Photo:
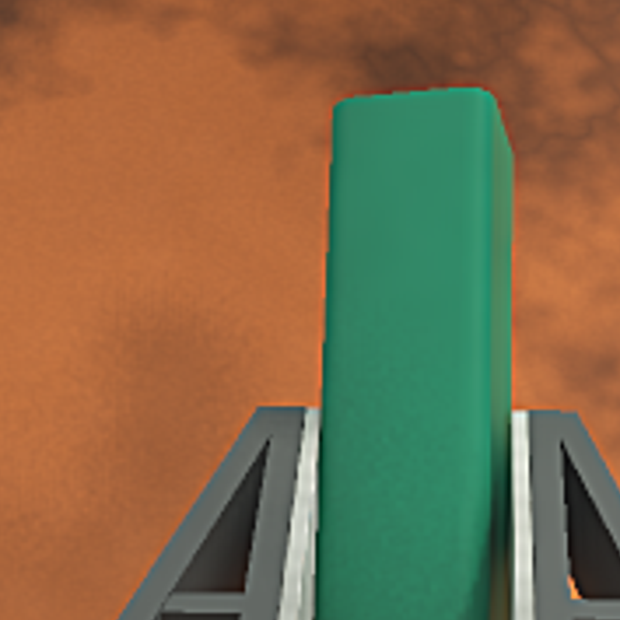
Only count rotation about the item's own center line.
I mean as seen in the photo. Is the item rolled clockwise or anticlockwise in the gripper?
Anticlockwise
